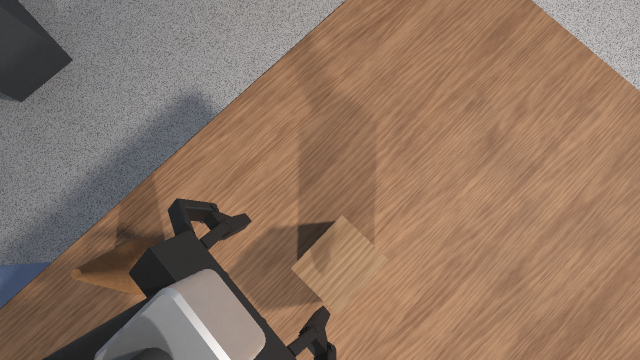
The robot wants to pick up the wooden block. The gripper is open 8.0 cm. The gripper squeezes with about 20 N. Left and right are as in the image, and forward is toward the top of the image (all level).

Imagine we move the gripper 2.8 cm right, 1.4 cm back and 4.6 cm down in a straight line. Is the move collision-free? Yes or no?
No
